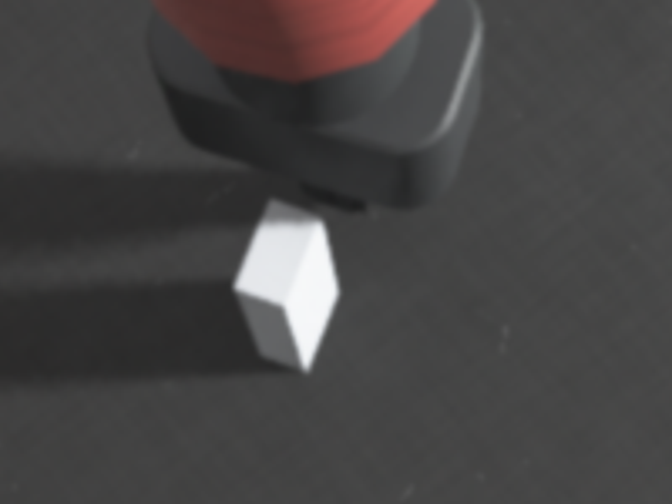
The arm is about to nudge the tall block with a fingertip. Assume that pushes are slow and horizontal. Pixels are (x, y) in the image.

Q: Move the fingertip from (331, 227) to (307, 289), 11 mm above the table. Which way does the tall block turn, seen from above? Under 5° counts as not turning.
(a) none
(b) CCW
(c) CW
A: a
